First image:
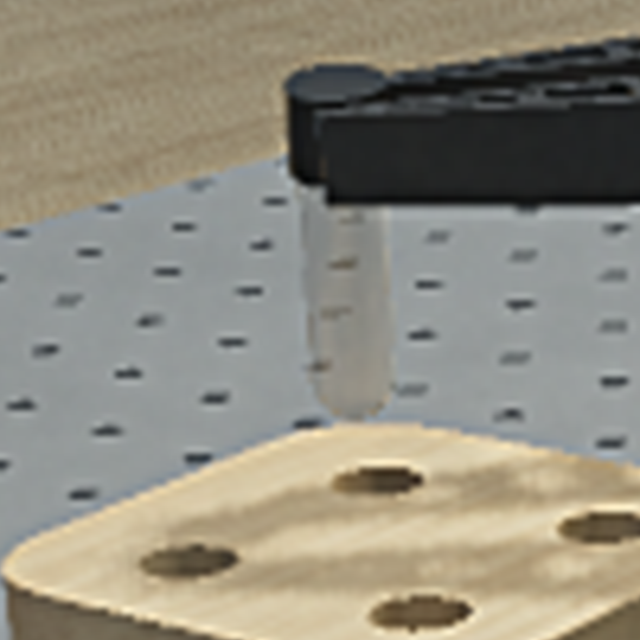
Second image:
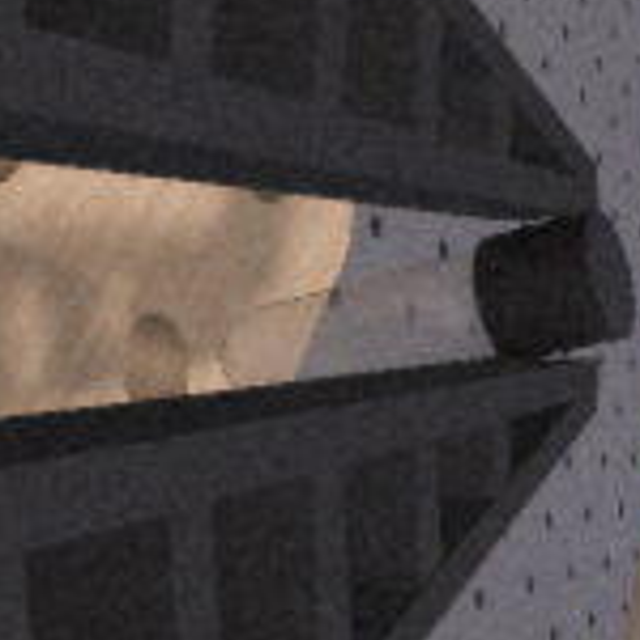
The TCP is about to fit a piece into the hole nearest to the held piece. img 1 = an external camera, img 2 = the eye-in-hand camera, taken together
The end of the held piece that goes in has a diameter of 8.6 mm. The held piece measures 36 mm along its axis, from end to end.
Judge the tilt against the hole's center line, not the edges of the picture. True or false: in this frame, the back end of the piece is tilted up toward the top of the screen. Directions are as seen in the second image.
True

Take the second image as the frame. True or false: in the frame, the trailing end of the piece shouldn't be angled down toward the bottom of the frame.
False

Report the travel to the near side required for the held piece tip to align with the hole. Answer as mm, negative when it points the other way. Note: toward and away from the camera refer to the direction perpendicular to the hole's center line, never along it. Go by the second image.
2

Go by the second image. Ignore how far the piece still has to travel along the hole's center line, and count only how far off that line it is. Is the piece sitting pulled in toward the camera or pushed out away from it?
Pushed out away from the camera, 2 mm.

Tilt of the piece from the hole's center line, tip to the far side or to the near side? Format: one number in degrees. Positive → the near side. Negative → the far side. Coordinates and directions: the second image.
-1

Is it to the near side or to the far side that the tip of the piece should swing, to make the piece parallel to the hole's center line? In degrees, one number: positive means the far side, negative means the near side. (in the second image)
-1

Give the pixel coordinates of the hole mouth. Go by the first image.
[376, 481]

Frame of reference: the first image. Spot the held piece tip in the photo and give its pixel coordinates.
[355, 414]

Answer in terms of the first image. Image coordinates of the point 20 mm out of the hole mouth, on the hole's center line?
[362, 292]

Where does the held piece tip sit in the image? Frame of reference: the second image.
[230, 364]

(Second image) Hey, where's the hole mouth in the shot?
[156, 368]

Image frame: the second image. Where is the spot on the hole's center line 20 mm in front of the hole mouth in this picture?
[343, 361]

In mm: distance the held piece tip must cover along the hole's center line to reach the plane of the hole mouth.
7 mm

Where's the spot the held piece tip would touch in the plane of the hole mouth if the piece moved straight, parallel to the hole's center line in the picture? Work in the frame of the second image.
[167, 367]

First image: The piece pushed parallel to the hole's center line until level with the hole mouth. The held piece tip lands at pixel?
[360, 482]
